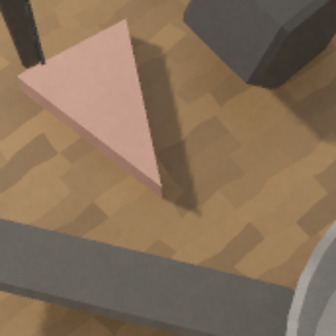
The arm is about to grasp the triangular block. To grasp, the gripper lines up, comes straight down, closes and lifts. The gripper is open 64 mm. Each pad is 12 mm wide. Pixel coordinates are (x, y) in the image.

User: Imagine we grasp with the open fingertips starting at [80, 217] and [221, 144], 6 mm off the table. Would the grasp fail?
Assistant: No.
